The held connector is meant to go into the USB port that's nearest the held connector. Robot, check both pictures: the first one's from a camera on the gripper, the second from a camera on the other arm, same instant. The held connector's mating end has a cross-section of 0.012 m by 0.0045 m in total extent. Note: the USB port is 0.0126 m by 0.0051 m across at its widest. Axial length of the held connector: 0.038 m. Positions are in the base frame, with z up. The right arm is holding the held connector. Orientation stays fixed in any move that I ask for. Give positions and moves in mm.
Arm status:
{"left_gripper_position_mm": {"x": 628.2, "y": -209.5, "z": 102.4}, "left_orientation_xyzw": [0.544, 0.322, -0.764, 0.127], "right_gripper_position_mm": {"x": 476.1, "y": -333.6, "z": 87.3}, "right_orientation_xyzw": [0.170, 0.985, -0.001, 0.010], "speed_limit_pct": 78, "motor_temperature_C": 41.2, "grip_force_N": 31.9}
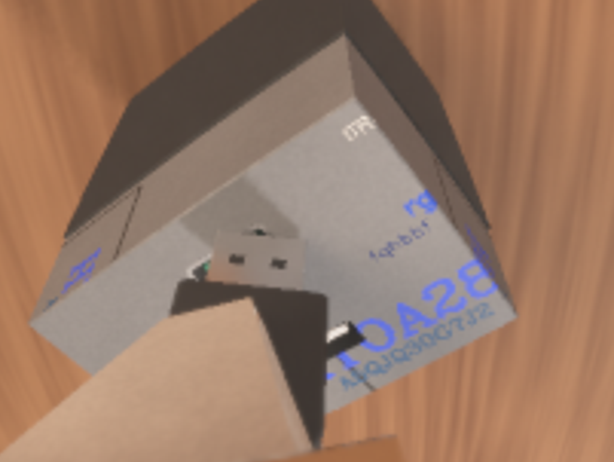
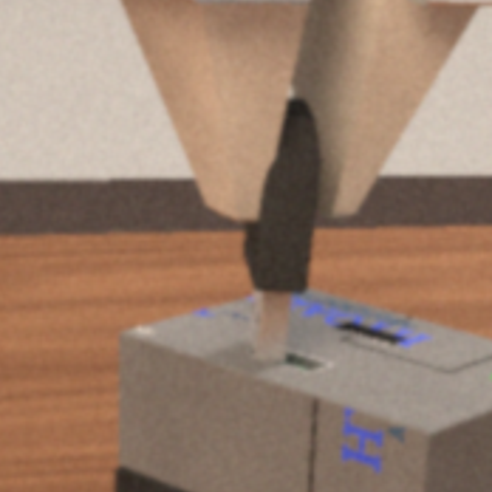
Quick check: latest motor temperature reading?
41.2 C

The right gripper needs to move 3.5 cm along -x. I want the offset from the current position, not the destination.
{"x": -35.0, "y": 0.0, "z": 0.0}

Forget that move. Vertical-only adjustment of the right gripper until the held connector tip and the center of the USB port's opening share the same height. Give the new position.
{"x": 476.1, "y": -333.6, "z": 86.8}
